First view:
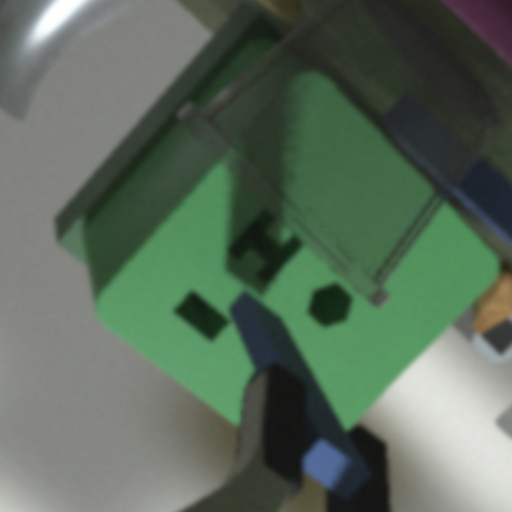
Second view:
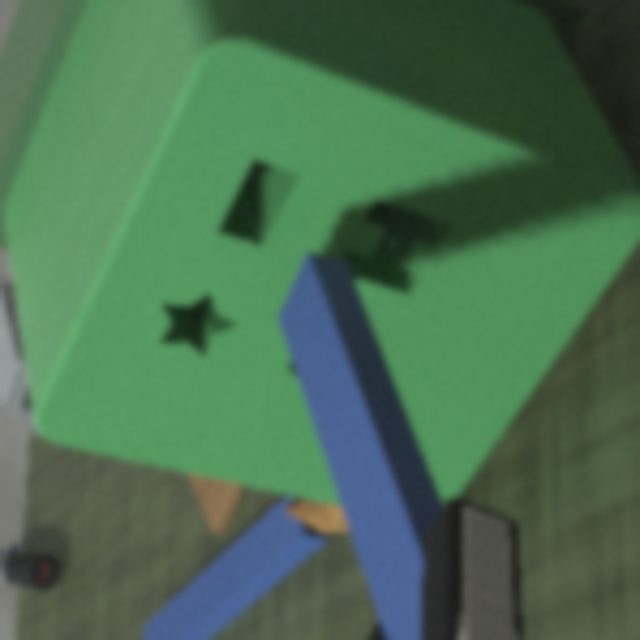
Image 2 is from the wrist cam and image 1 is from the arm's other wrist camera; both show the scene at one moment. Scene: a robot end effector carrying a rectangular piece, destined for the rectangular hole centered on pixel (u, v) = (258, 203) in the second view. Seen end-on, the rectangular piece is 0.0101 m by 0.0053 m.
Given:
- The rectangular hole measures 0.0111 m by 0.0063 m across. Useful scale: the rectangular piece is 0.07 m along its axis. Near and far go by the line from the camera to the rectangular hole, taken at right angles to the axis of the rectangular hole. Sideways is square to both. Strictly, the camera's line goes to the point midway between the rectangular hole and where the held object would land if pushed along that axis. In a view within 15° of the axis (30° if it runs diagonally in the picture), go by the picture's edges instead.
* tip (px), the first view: (254, 313)
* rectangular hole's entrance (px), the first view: (202, 316)
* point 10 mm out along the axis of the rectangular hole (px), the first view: (209, 334)
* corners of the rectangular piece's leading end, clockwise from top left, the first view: (244, 288), (281, 317), (265, 336), (227, 308)
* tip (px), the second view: (311, 289)
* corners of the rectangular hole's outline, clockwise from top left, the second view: (253, 158), (300, 174), (262, 246), (216, 232)
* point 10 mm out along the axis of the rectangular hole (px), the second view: (273, 253)
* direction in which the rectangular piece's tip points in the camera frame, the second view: [-0.28, -0.73, 0.62]
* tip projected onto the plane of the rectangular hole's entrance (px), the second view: (301, 257)
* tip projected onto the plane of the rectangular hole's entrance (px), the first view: (248, 302)
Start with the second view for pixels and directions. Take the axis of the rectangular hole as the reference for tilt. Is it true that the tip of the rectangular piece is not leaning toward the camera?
Yes
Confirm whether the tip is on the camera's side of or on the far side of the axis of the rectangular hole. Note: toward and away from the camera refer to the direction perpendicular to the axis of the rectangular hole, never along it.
far side
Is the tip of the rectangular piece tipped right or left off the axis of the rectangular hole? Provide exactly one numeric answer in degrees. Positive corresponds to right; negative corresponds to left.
-1.2
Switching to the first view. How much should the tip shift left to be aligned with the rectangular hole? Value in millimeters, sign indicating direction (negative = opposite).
10
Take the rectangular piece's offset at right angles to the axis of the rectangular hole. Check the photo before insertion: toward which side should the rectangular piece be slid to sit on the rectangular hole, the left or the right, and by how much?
The left, 10 mm
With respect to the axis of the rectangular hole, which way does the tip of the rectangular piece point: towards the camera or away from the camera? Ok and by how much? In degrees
away, 1.8°
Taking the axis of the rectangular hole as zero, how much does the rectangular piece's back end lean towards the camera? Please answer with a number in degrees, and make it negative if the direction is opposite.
1.8
